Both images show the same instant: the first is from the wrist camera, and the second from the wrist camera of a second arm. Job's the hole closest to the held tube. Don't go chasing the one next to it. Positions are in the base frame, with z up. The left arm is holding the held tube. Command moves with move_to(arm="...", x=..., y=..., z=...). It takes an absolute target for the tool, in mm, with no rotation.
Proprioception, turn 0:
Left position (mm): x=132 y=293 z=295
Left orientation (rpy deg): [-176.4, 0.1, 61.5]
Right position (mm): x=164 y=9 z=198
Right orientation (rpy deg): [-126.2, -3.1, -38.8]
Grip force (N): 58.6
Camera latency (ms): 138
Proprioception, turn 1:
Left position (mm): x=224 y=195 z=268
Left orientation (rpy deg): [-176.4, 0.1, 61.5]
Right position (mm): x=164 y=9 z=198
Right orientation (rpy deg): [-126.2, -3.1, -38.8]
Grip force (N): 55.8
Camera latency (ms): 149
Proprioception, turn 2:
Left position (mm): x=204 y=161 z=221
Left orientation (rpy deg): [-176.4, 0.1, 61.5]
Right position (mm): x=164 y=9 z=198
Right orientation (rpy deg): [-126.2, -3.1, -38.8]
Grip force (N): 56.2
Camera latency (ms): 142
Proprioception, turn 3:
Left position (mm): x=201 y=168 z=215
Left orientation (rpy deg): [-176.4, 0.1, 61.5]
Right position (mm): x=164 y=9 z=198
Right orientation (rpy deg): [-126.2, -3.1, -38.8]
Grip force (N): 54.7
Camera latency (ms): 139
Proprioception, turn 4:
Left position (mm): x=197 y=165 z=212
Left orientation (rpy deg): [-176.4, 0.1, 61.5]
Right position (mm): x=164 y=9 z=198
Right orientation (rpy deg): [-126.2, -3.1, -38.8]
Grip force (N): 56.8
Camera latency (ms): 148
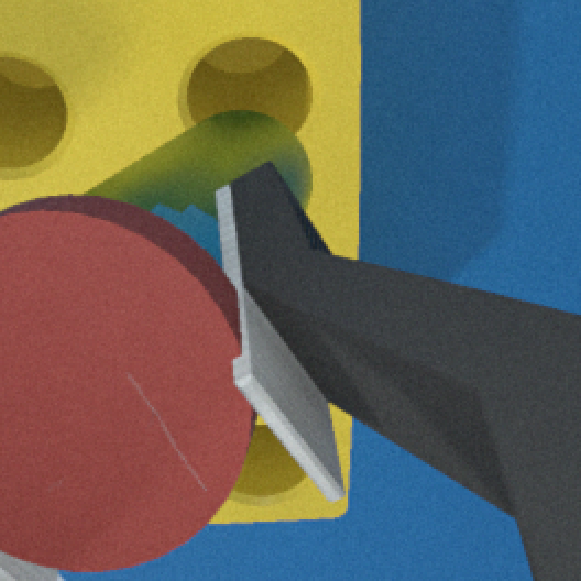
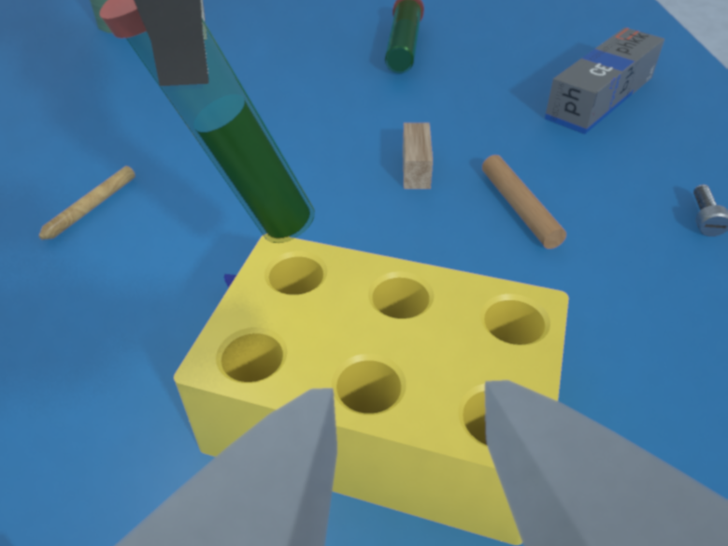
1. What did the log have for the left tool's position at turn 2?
x=204 y=161 z=221
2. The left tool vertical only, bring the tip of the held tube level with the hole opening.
move_to(arm="left", x=197, y=165, z=177)
